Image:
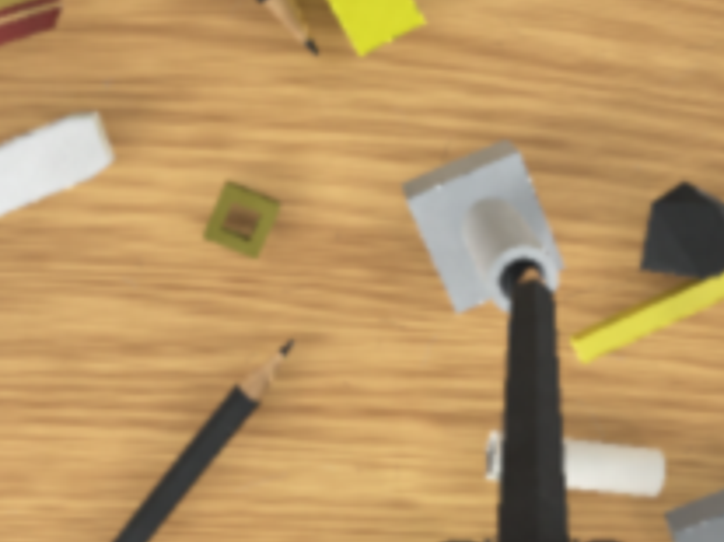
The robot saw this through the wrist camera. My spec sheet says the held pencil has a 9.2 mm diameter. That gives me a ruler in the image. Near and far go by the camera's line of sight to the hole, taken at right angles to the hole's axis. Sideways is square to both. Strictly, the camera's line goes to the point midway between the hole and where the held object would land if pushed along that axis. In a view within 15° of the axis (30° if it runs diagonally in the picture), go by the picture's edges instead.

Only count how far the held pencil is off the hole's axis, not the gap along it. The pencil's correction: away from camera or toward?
Away from the camera.

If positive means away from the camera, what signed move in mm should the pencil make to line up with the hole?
+5 mm

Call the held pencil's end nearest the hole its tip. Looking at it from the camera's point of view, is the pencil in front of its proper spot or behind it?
front

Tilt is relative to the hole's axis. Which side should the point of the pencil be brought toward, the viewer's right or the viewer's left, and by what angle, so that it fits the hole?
The viewer's left, 9°

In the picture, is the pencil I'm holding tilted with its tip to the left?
No

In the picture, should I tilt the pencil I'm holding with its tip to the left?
Yes

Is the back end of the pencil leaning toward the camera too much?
Yes

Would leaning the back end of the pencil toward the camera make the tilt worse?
Yes

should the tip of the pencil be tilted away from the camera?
no
